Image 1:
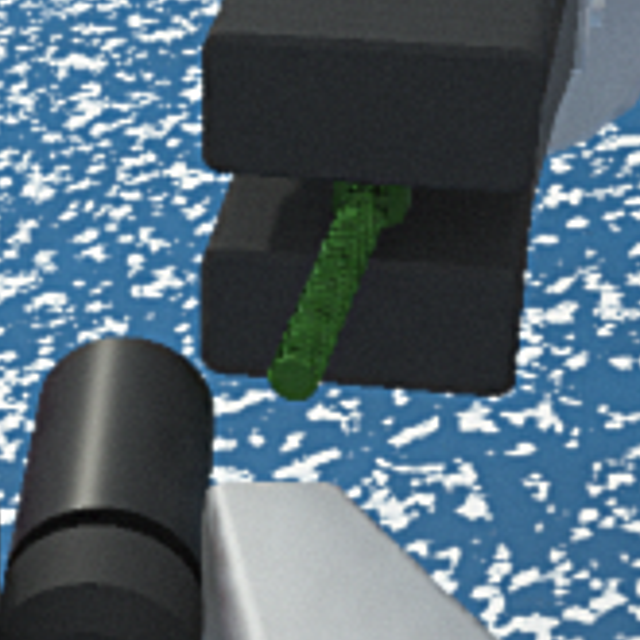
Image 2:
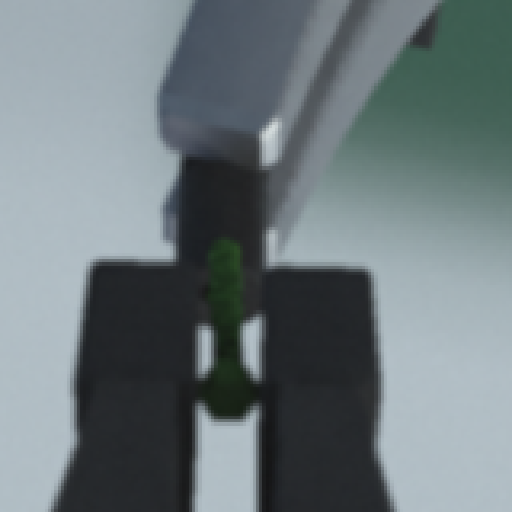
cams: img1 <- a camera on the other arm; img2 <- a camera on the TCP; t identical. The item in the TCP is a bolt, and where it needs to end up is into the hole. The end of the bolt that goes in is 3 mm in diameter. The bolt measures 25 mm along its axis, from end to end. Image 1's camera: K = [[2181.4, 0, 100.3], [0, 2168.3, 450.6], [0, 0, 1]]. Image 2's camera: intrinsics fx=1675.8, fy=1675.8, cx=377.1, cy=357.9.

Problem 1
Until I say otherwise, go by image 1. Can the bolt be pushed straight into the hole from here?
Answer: Not yet. Swing the bolt's tail end 12° left and 2° away from the camera, pivoting on its tip. Shift the bolt 9.0 mm left and 0.9 mm away from the camera. Then slide it straight in.
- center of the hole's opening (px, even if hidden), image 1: (127, 410)
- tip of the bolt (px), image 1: (292, 381)
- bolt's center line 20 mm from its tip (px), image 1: (360, 217)
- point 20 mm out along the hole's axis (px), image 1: (148, 245)
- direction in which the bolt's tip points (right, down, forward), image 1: [-0.28, 0.54, -0.79]
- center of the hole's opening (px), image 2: (219, 298)
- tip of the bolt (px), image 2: (224, 251)
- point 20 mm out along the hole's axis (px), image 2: (214, 446)
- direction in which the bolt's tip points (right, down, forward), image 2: [-0.09, -0.56, 0.83]
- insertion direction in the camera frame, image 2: [-0.04, -0.72, 0.70]
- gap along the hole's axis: 2.8 mm
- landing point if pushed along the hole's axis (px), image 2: (225, 232)
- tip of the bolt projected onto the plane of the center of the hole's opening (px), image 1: (292, 406)

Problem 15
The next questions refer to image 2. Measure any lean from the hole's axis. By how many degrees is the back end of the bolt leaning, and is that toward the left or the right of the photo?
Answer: 2°, toward the right.

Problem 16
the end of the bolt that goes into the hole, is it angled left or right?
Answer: left

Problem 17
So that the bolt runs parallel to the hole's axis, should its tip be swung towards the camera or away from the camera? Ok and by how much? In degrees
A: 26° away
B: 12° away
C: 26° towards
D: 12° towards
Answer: D

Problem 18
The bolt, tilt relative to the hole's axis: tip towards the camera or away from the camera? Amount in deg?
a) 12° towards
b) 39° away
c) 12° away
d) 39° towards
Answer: c
